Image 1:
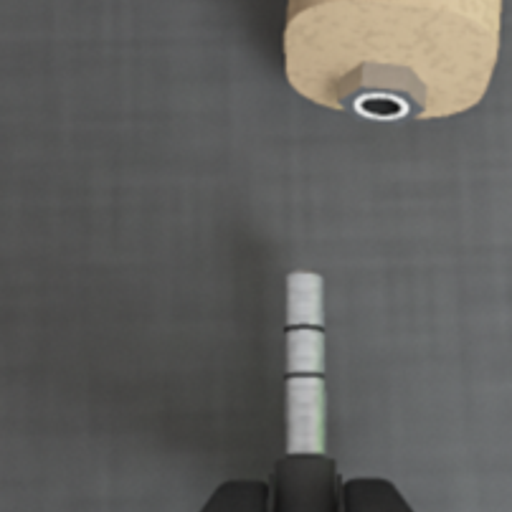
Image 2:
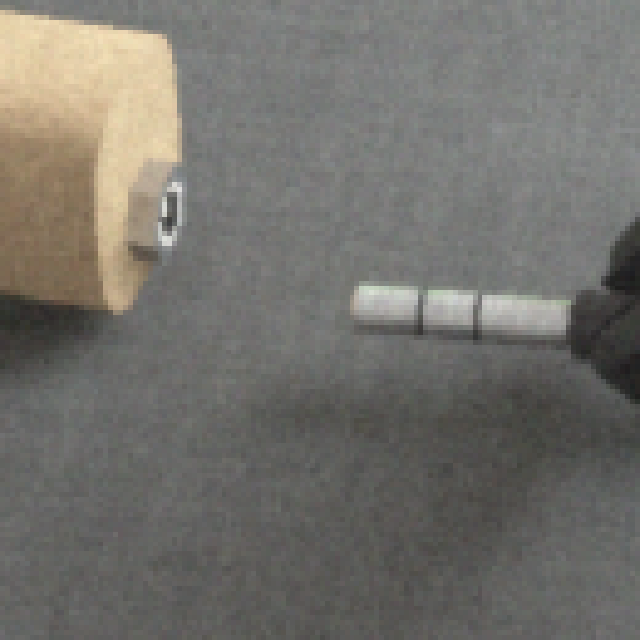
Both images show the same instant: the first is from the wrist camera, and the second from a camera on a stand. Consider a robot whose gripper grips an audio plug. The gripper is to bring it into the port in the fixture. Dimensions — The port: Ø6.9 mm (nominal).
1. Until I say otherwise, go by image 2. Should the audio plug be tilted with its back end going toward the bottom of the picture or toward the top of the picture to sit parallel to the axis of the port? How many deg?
down, 5°

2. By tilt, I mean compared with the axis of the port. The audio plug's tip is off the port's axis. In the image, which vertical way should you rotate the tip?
Up

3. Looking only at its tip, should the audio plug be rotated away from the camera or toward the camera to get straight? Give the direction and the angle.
Away from the camera, 4°

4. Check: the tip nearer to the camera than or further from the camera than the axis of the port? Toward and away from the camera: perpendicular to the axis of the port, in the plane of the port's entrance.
nearer

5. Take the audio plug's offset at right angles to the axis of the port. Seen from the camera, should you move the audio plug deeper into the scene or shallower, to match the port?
Deeper

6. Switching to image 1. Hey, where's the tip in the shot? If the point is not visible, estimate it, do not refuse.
(303, 274)

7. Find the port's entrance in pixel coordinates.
(381, 106)

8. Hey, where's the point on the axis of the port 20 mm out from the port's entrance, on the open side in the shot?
(370, 223)

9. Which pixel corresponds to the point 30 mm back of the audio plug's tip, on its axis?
(305, 461)

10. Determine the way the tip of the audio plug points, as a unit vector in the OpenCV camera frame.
[-0.02, -0.98, 0.19]

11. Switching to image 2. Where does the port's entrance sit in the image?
(171, 214)

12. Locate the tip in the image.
(353, 307)

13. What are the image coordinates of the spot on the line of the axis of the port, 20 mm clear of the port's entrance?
(311, 237)

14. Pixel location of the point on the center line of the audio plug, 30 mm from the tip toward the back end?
(576, 325)

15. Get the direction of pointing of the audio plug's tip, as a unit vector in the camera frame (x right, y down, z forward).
[-0.99, -0.08, 0.12]

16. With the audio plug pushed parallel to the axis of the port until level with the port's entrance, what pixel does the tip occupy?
(148, 272)

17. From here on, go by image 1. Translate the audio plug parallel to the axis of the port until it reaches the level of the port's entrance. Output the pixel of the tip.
(320, 106)

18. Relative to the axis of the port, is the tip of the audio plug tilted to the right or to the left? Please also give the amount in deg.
left, 6°
